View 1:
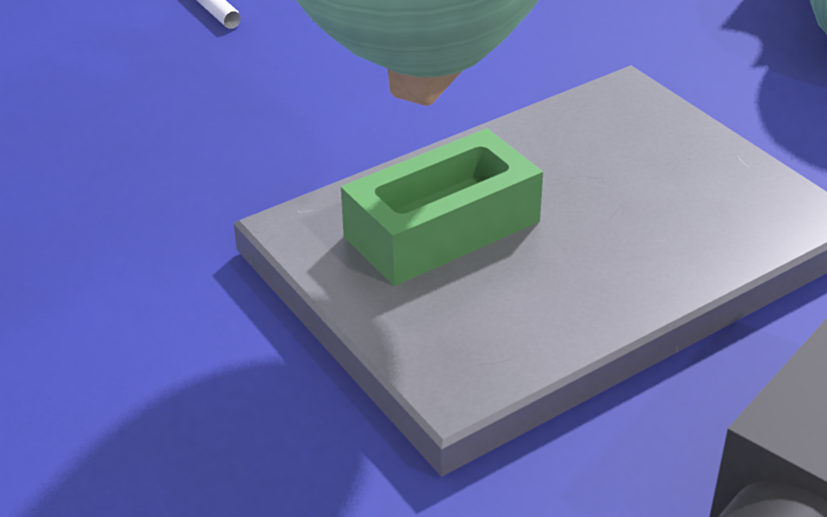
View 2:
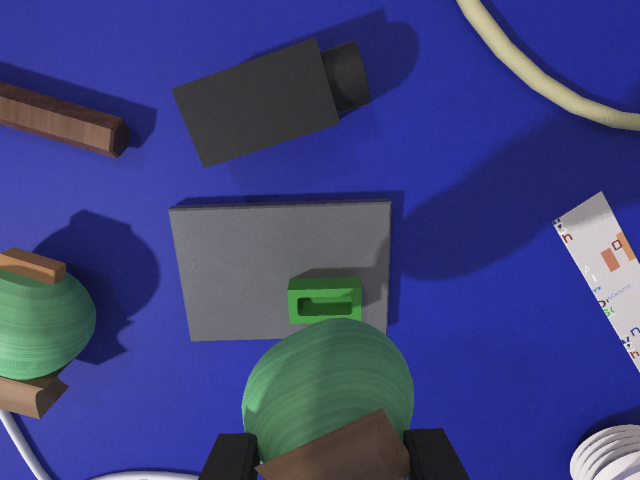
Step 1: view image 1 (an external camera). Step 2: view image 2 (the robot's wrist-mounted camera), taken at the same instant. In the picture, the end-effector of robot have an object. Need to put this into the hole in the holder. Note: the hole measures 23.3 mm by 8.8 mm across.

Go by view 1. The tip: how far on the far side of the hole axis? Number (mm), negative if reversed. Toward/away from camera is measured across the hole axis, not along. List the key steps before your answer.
View 1: tip at [442, 67], hole at [442, 179]
View 2: tip at [319, 340], hole at [324, 306]
Let g be the gap along the axis, d the offset away from view 1's camera, and s the offset to the right in view 1
s ≈ -0.1 mm
In view 1 it looks 18.1 mm out along the axis: 0.81 g + 0.59 d = 18.1
In view 2 it looks -2.1 mm across the axis (right is positive): -0.57 d - 0.82 s = -2.1
Solving: g = 19.6 mm, d = 3.8 mm
So: 3.8
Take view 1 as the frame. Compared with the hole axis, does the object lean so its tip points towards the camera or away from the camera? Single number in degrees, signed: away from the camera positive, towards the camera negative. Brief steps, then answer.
Tip at [442, 67]
10 mm back along its center line: [438, 13]
If it were straight, that would be at [442, 12]
The difference has a component of 1.5 px towards the camera
At about 3.15 px/mm, that's 1.5 / 3.15 = 0.5 mm
Its rear end leans asin(0.5 / 10) = 3° that way, so its tip points away from the camera
So: 3
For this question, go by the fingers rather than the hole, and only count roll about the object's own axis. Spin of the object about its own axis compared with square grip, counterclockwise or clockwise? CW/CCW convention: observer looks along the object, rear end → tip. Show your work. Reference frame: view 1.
Across its tip, its midline runs from [423, 62] to [461, 72]
Square in the fingers, that would run from [429, 57] to [455, 76]
So it's rolled about 26° counterclockwise
So: Counterclockwise
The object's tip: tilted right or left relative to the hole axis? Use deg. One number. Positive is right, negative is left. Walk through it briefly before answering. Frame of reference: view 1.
Tip at [442, 67]
10 mm back along its center line: [438, 13]
If it were straight, that would be at [442, 12]
The difference has a component of 3.9 px left
At about 6.38 px/mm, that's 3.9 / 6.38 = 0.6 mm
Its rear end leans asin(0.6 / 10) = 3° that way, so its tip points right
So: 3
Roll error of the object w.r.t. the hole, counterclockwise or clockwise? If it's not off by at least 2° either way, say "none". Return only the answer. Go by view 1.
Counterclockwise
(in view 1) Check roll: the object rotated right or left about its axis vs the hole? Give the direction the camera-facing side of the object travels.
Right
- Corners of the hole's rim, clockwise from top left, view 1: [370, 189], [482, 144], [513, 168], [399, 216]
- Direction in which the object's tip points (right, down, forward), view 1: [0.07, 0.74, 0.67]
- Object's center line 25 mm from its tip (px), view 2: [326, 386]
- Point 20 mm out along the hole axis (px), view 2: [325, 333]
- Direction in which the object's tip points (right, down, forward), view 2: [-0.08, -0.33, 0.94]
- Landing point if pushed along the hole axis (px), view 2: [320, 313]
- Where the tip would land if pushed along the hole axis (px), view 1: [442, 165]
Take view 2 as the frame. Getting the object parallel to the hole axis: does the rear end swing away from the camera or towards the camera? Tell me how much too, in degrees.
0°
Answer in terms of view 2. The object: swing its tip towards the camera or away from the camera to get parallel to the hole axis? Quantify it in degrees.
0°
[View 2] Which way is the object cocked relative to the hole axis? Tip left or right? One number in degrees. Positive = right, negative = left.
-4
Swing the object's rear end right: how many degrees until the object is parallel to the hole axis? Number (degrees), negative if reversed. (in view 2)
-4
